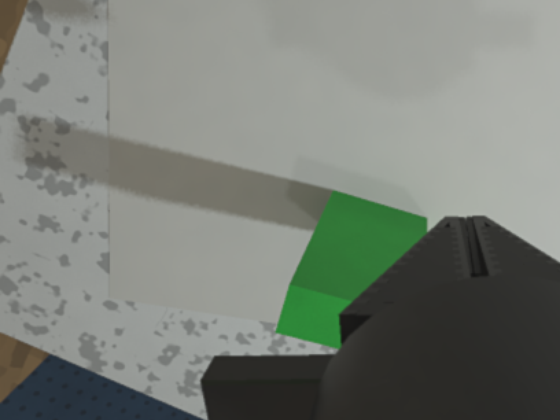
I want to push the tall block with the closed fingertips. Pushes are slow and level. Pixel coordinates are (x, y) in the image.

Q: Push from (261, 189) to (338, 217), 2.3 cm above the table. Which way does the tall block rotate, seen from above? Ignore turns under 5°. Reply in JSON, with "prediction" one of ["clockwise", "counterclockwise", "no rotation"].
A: {"prediction": "clockwise"}
